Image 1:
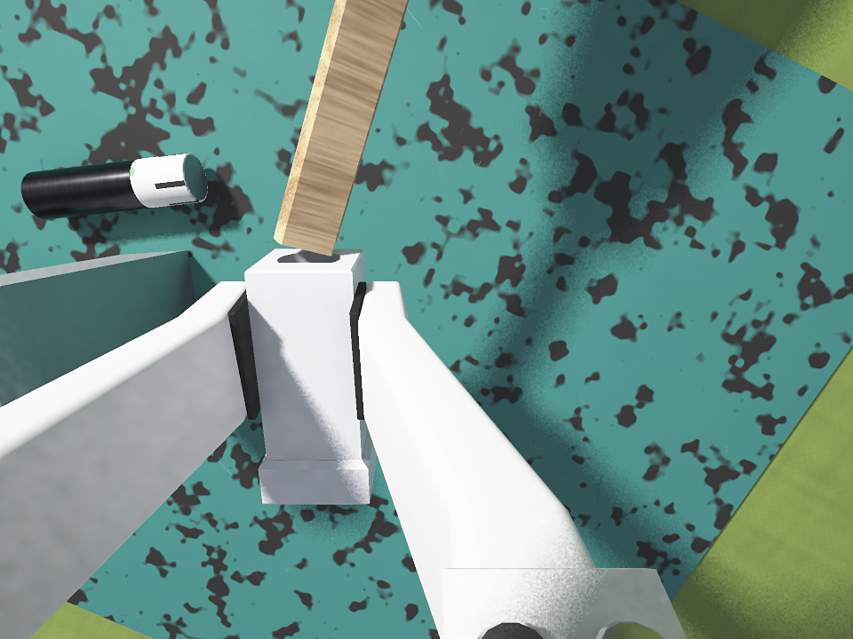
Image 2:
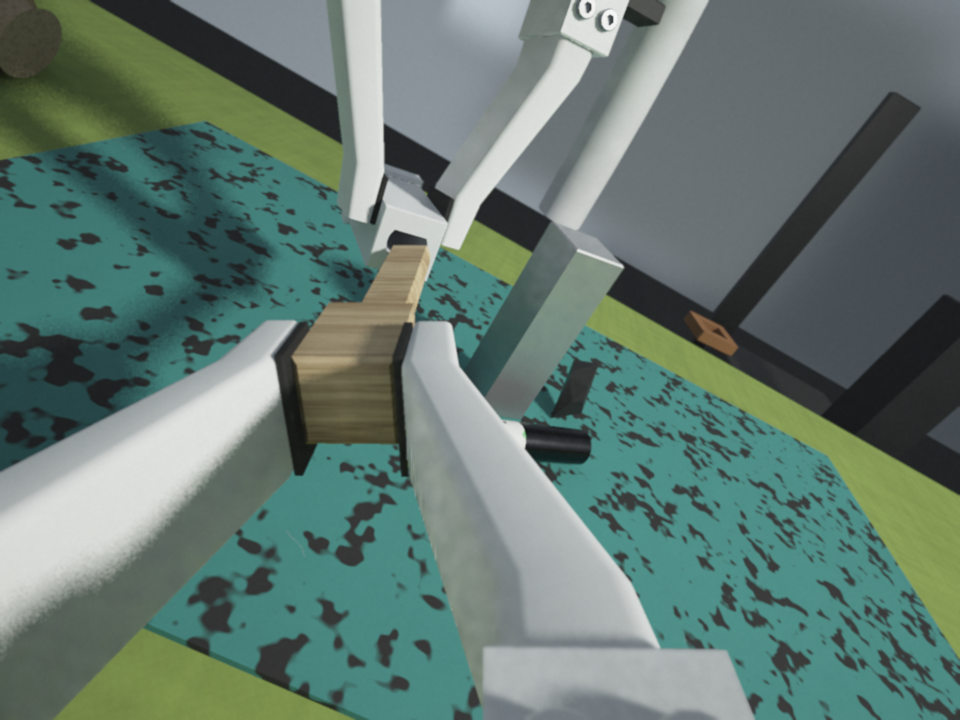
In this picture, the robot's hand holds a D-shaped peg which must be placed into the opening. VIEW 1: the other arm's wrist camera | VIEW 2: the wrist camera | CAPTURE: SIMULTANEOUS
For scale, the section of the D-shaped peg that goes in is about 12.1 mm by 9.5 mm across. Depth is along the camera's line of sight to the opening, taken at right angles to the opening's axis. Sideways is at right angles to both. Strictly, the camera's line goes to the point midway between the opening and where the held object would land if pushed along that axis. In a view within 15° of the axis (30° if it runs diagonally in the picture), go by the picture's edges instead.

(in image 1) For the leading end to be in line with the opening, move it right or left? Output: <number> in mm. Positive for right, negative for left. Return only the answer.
+0.9

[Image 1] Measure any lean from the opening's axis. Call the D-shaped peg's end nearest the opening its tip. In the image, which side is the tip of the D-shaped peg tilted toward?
Left

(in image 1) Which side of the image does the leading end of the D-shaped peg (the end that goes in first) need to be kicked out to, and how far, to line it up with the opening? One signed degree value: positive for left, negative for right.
-19°

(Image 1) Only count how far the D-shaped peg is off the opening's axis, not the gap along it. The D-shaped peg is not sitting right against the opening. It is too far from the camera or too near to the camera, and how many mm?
Too far from the camera, by 2.7 mm.

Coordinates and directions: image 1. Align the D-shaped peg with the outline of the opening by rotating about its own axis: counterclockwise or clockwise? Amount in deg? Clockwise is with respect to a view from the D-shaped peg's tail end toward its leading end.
Clockwise, 22 degrees

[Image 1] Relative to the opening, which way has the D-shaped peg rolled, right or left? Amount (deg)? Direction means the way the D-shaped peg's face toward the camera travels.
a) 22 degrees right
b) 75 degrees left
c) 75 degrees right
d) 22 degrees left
a
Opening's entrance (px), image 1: (309, 258)
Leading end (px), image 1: (303, 245)
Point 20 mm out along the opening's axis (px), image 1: (301, 153)
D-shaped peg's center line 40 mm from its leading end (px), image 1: (362, 37)
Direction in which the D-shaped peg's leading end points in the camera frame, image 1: [-0.33, 0.89, 0.30]
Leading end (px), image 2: (410, 256)
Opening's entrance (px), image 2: (407, 245)
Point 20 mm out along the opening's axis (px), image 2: (421, 272)
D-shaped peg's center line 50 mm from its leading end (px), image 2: (383, 320)
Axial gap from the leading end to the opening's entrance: 2.2 mm
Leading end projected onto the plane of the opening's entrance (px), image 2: (409, 254)
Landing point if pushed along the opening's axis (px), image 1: (304, 255)

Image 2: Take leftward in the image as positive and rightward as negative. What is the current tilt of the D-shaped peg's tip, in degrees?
-14°

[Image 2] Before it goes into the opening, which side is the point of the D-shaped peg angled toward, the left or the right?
It's angled toward the right.

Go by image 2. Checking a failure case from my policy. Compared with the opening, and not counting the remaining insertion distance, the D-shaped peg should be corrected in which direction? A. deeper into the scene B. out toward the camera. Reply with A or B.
B

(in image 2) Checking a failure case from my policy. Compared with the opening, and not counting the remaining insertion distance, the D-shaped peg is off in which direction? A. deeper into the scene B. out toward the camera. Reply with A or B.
A
